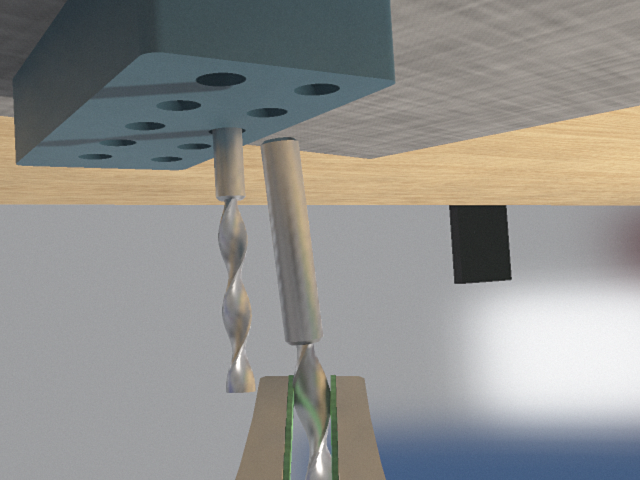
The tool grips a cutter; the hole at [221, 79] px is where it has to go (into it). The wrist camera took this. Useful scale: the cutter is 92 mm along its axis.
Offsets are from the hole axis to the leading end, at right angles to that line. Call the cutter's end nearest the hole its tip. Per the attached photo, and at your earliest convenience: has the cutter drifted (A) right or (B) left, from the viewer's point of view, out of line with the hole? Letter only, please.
A
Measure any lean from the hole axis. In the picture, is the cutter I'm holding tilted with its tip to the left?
Yes
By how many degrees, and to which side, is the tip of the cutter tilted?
4° to the left
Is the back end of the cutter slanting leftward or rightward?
It slants rightward.
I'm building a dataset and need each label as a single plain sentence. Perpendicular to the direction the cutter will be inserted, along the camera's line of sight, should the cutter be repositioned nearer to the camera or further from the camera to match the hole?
It should be repositioned nearer to the camera.
